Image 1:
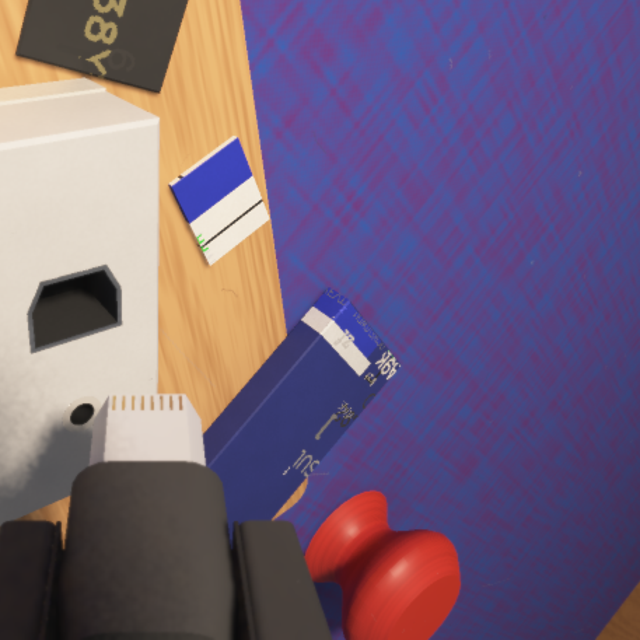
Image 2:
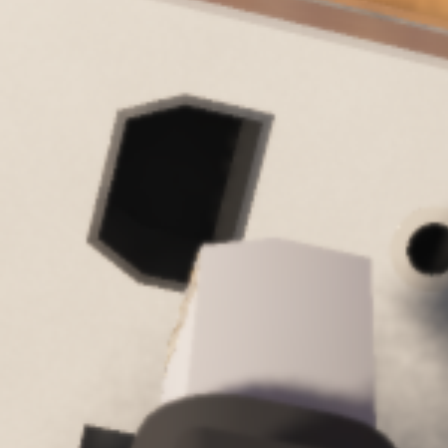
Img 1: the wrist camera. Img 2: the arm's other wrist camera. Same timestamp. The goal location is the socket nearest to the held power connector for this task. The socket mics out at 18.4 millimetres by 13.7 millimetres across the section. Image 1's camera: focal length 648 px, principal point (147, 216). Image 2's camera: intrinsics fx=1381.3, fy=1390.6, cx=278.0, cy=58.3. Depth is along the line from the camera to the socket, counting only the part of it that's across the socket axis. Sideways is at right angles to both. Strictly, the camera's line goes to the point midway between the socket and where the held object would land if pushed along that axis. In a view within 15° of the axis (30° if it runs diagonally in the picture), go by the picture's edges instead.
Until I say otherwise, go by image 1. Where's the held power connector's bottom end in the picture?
(147, 424)

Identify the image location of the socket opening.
(76, 306)

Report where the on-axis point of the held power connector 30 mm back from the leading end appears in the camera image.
(147, 593)

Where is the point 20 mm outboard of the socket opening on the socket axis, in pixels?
(121, 361)

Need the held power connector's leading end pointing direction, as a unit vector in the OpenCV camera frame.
[0.00, -0.42, 0.91]

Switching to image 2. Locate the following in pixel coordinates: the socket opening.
(176, 193)

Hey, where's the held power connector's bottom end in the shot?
(262, 311)

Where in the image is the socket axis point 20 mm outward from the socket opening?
(182, 254)

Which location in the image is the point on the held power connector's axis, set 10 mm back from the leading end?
(256, 412)

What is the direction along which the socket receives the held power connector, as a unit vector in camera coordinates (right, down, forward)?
[-0.10, -0.18, 0.98]

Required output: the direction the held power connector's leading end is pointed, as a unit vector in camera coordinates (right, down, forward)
[0.03, -0.62, 0.78]

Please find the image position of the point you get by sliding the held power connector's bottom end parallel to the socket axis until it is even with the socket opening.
(237, 208)

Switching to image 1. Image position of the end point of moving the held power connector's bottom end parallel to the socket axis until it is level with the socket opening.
(76, 333)

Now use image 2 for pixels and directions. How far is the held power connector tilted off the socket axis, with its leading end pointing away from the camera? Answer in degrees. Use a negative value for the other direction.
-27

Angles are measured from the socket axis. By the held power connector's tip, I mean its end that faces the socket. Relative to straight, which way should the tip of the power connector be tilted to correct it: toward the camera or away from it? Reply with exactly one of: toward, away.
away

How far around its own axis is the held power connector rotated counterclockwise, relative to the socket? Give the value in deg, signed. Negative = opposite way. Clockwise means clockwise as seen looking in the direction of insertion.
0

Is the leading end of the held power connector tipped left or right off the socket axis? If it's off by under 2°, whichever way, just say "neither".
Right

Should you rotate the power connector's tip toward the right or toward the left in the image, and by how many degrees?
Toward the left, 11°

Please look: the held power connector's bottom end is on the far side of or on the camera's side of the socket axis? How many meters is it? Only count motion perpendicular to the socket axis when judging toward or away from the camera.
Far side, 0.0027 m

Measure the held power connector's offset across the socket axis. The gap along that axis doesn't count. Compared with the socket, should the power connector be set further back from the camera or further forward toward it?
Further forward

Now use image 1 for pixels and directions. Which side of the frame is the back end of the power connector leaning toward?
Left

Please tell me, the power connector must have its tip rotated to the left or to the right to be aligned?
To the left.
